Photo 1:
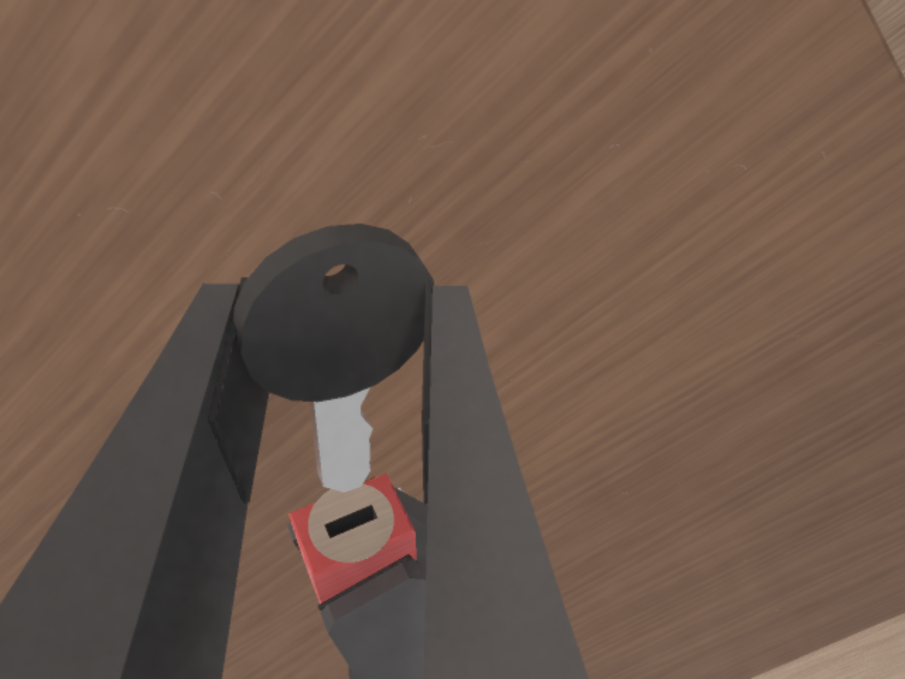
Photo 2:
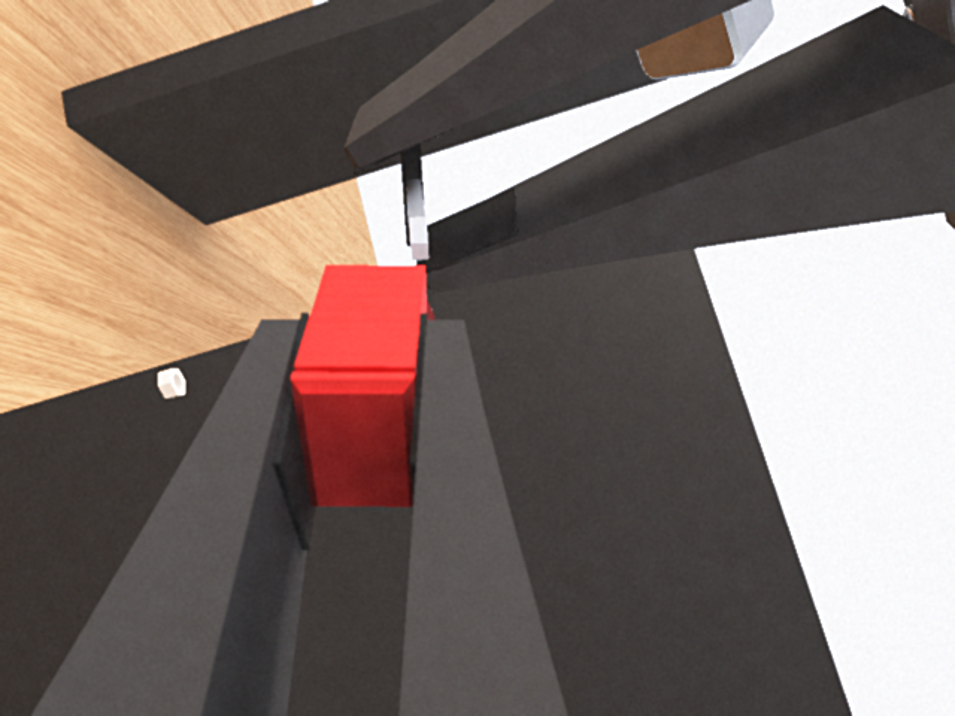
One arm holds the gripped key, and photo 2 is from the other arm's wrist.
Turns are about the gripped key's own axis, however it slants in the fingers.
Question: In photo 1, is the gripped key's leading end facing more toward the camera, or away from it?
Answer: away
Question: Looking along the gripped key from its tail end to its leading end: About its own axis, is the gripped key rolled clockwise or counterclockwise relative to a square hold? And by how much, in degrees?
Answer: counterclockwise, 25°
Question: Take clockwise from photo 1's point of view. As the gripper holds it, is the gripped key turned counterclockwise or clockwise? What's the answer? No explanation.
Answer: counterclockwise
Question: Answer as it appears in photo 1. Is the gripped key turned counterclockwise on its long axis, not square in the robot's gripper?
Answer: yes
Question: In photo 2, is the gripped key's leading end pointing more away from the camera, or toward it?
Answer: toward
